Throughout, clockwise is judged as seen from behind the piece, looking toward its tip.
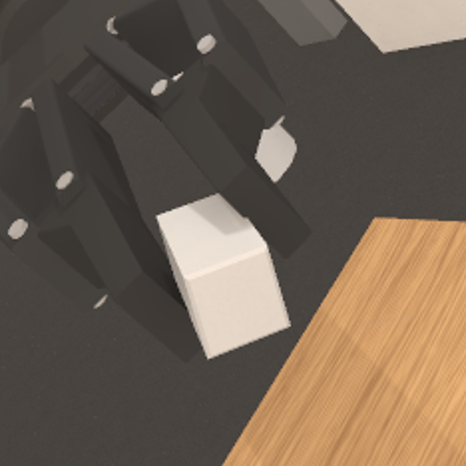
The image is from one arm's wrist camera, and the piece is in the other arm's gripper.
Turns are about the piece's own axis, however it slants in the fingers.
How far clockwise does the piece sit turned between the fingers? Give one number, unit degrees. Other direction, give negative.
-27
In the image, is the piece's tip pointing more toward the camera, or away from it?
toward
